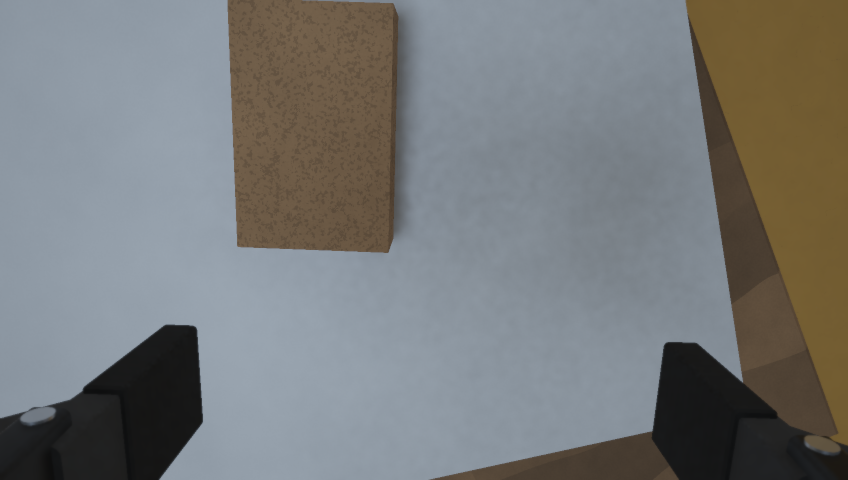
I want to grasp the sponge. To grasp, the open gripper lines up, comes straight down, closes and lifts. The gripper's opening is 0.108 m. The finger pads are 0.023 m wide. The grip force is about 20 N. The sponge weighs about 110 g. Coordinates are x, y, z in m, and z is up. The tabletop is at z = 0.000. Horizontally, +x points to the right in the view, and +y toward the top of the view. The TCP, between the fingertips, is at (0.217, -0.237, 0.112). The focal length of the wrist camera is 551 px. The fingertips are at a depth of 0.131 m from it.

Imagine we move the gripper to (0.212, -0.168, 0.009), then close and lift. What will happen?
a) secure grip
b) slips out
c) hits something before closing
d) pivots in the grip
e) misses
c
